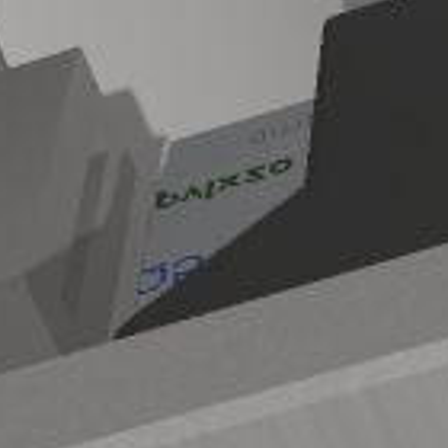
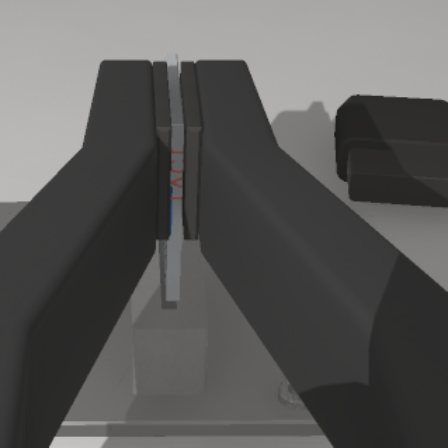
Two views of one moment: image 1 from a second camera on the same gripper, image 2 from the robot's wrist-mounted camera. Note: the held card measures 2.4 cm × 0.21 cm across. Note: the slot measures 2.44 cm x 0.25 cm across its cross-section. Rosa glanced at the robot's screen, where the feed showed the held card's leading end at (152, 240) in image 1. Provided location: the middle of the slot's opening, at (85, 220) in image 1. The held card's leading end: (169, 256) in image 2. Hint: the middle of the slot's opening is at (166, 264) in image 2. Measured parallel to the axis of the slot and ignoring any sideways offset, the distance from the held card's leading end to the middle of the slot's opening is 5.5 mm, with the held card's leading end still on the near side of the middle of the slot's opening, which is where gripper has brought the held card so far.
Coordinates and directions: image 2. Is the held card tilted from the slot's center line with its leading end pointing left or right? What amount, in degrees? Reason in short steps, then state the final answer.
Leading end at (169, 256)
30 mm back along its center line: (173, 97)
If it were straight, that would be at (172, 97)
The difference has a component of 1.2 px right
At about 6.43 px/mm, that's 1.2 / 6.43 = 0.2 mm
Its back end leans asin(0.2 / 30) = 0° that way
Answer: 0°
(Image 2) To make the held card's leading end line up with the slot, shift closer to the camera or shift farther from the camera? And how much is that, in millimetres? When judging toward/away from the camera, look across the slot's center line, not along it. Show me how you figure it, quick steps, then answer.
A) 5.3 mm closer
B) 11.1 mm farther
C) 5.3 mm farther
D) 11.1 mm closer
Image 2: leading end at (169, 256), slot at (166, 264)
Image 1: leading end at (152, 240), slot at (85, 220)
Let g be the gap along the axis, d the offset away from image 2's camera, and s the offset to the right in image 2
s ≈ 0.5 mm
In image 2 it looks 1.3 mm out along the axis: 0.81 g + 0.59 d = 1.3
In image 1 it looks 4.0 mm out along the axis: 0.96 g + 0.25 d + 0.12 s = 4.0
Solving: g = 5.5 mm, d = -5.3 mm
Answer: C
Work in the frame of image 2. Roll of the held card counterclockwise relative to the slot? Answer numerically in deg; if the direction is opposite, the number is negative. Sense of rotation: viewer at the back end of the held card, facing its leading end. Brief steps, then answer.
Across its leading end, its midline runs from (163, 256) to (176, 256)
Matched to the slot, that would run from (163, 256) to (176, 256)
So it's rolled about 0°
Answer: 0
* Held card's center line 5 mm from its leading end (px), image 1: (218, 220)
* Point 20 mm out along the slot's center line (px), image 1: (345, 140)
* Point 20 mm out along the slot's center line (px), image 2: (167, 165)
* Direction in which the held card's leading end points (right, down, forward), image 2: [0.00, 0.90, 0.44]
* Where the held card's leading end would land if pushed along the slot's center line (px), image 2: (169, 283)
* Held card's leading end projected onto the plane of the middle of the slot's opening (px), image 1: (79, 262)
